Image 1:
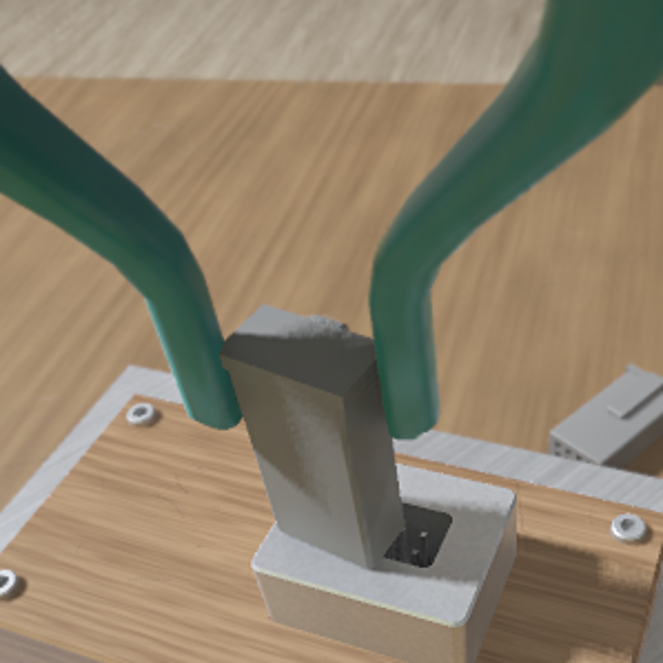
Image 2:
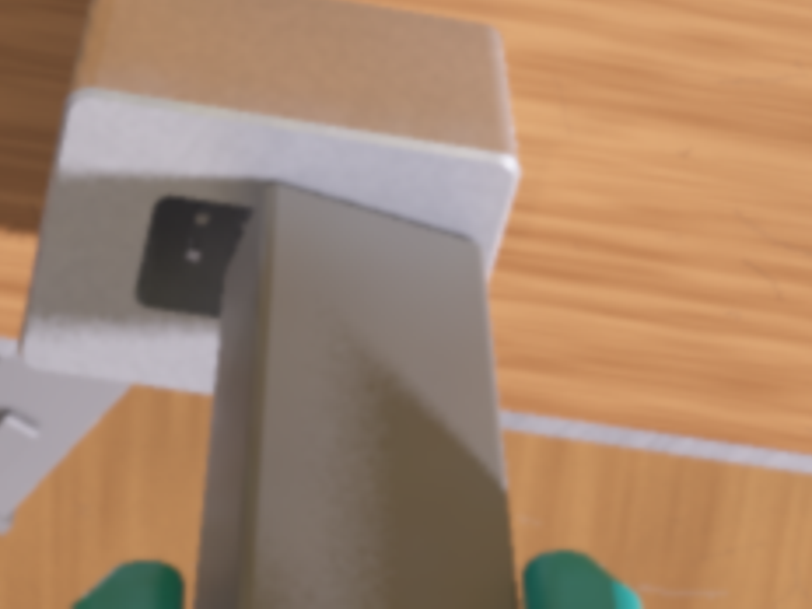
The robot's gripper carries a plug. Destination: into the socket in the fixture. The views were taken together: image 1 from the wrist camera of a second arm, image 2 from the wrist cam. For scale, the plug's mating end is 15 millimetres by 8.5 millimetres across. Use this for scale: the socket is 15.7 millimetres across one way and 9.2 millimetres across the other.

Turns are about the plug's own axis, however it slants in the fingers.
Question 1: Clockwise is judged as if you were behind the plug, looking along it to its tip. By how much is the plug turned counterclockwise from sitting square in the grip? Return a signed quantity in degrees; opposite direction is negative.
-21.2
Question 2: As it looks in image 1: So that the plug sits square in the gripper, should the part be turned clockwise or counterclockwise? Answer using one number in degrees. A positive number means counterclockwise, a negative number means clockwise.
21.2
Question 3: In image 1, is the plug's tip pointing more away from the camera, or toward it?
Away
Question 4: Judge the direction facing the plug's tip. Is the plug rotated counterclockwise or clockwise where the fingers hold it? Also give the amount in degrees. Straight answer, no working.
21.2° counterclockwise
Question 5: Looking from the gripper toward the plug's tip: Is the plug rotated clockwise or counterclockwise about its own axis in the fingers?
Clockwise
